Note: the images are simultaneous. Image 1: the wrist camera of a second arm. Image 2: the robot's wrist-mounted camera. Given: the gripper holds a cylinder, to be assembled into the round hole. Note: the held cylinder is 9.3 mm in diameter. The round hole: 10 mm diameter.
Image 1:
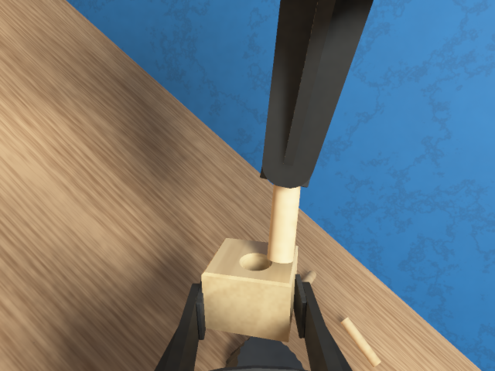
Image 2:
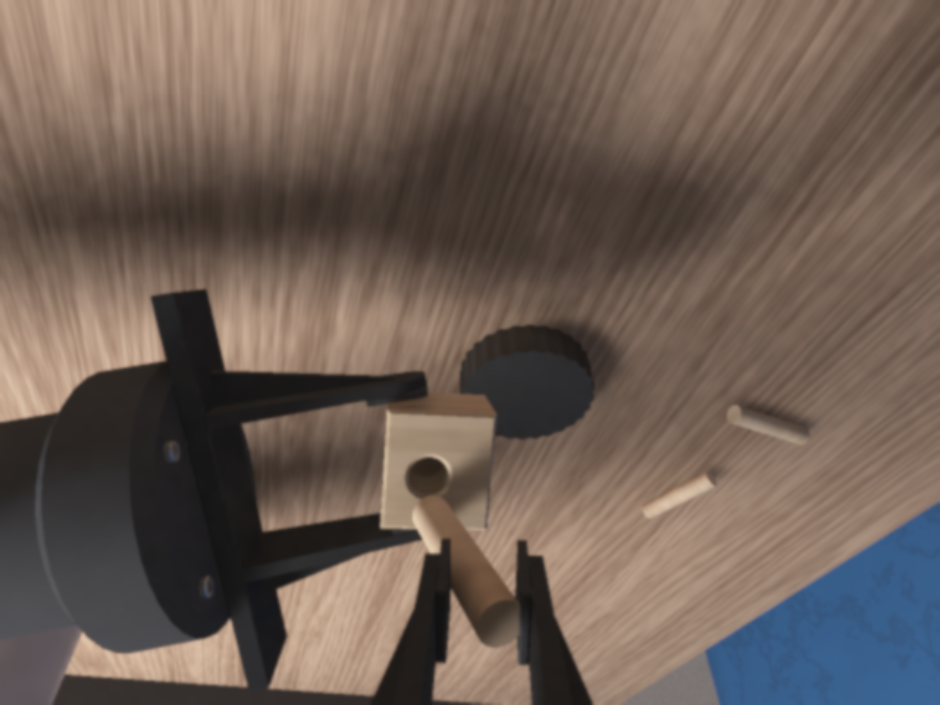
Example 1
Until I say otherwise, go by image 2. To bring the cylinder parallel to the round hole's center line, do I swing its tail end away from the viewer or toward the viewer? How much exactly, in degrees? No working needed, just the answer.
4° toward

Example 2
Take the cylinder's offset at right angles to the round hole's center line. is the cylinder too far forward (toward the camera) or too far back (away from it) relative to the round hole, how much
too far back, 9 mm

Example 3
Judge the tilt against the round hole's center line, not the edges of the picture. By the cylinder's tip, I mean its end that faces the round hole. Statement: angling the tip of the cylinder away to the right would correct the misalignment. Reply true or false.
true

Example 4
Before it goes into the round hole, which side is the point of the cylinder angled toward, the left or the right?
It's angled toward the left.
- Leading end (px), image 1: [280, 258]
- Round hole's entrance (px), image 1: [255, 261]
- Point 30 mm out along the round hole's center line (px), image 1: [256, 181]
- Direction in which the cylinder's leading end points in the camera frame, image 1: [-0.08, 0.99, 0.11]
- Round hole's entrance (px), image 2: [428, 477]
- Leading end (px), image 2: [430, 513]
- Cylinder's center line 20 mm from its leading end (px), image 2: [456, 553]
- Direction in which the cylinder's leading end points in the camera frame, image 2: [-0.34, -0.20, 0.92]
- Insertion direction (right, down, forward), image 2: [-0.12, -0.16, 0.98]
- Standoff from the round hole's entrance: 2 mm
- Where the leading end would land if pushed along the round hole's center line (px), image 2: [430, 510]
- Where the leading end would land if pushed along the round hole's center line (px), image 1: [280, 262]

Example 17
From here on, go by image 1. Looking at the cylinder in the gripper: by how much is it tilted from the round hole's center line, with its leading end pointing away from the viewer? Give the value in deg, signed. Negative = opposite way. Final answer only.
-13

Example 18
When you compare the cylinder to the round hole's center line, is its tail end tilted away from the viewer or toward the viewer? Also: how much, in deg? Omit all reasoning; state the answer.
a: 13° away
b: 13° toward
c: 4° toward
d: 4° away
a

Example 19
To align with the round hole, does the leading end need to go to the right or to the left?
Left

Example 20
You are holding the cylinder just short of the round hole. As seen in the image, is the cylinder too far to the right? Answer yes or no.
Yes
